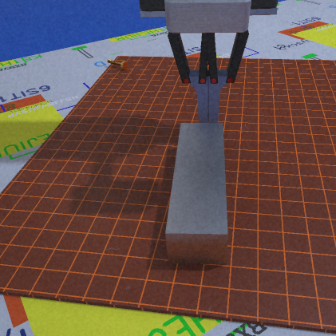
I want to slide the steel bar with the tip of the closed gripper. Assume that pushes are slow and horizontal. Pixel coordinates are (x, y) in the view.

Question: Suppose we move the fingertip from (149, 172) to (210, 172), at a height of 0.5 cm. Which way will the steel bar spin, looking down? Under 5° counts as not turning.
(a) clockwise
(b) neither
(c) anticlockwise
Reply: a
